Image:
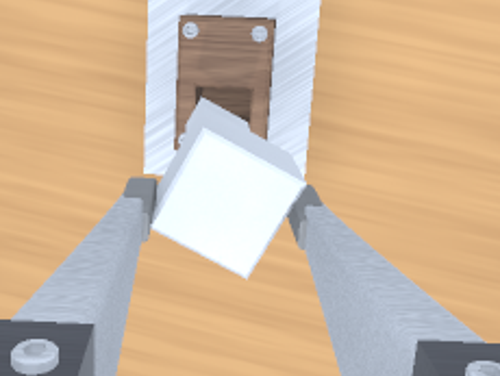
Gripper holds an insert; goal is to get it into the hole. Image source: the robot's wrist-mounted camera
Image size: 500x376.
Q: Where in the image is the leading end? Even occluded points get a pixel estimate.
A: [216, 122]
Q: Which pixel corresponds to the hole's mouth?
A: [222, 106]
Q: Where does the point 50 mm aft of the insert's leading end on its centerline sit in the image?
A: [220, 152]
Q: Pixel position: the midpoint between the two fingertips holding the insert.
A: [220, 193]
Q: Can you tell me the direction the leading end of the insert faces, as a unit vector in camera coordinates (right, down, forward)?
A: [0.02, -0.27, 0.96]
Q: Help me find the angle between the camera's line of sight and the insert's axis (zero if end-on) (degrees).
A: 11°
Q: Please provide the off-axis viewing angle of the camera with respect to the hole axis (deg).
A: 11°
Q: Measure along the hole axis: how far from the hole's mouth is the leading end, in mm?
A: Can't tell exactly when looking along the axis: about 13 to 42 mm. A side view would help.
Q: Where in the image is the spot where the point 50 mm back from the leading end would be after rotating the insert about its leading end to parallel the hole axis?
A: [199, 150]
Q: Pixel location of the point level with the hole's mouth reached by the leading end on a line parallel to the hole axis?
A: [222, 113]
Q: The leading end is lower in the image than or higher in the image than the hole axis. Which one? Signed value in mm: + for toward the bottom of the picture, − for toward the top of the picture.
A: 3
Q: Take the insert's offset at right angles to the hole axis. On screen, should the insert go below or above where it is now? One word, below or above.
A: above
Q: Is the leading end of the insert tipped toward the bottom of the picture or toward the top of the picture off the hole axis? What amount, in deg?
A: up, 1°
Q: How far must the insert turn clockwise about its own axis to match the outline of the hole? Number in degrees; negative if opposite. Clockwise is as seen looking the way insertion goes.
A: -27
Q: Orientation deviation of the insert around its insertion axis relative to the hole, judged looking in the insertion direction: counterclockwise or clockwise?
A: clockwise
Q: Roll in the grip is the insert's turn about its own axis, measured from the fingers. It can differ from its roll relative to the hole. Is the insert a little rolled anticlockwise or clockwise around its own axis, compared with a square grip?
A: clockwise
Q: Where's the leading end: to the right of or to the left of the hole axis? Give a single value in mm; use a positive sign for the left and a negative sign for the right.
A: 0
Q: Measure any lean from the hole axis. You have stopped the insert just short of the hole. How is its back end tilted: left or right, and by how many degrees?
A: Right, 8°
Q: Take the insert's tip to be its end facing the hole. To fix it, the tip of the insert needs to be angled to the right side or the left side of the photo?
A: It needs to be angled to the right side.
